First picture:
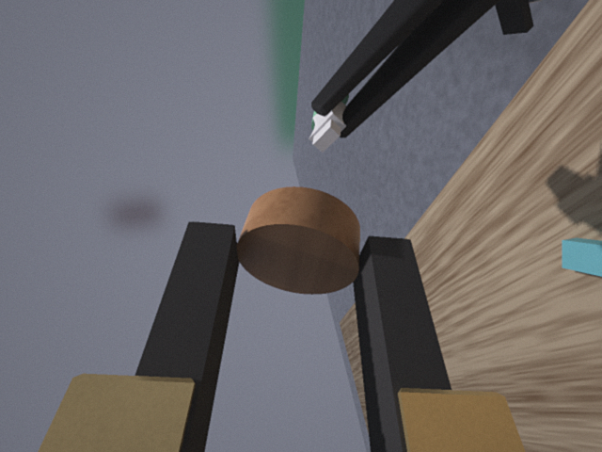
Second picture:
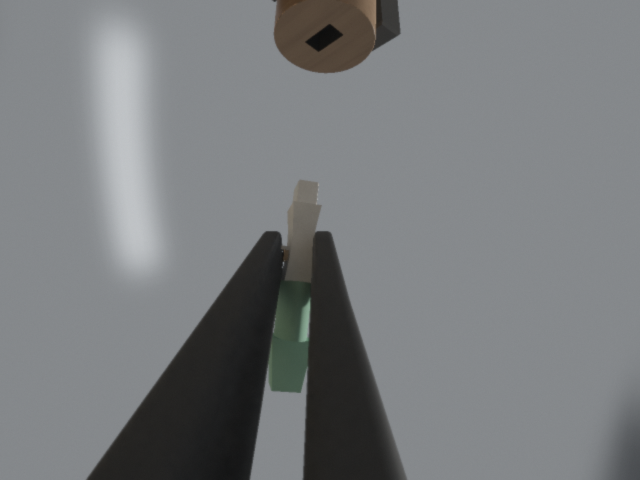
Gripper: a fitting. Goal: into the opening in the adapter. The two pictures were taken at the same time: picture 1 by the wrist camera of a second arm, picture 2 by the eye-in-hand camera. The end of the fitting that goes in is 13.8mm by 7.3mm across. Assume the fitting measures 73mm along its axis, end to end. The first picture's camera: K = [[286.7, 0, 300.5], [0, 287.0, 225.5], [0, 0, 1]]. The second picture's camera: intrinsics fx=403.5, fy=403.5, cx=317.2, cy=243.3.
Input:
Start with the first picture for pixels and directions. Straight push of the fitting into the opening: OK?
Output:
No. Swing the fitting's tail end 2 deg right and 6 deg toward the camera, pivoting on its tip. Twist it 33 deg clockwise, as seen from its tail end. Shift the fitting 1.3 mm left and 3.9 mm toward the camera. Then slide it straight in.
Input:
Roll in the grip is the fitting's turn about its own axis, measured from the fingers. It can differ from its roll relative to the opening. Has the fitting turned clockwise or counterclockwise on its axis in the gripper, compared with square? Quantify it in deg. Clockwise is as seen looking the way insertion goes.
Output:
Clockwise, 11 deg
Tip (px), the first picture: (326, 140)
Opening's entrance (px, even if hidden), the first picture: (306, 227)
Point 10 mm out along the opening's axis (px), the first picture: (310, 208)
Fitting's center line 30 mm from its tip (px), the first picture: (328, 116)
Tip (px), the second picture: (306, 185)
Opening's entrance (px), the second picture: (323, 38)
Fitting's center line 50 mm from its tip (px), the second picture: (291, 321)
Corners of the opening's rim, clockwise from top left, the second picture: (304, 41), (329, 23), (344, 34), (318, 52)
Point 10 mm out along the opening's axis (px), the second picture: (322, 59)
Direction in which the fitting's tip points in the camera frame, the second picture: [0.10, -0.99, 0.14]
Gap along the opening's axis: 63.5 mm
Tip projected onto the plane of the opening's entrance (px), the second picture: (314, 41)
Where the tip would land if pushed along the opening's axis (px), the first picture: (308, 234)
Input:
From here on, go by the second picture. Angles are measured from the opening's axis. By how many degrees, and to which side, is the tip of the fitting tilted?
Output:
3° to the right
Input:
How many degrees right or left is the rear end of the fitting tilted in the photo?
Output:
3° left.
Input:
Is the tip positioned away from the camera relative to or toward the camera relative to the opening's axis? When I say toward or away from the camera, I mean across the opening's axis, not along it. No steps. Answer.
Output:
Away
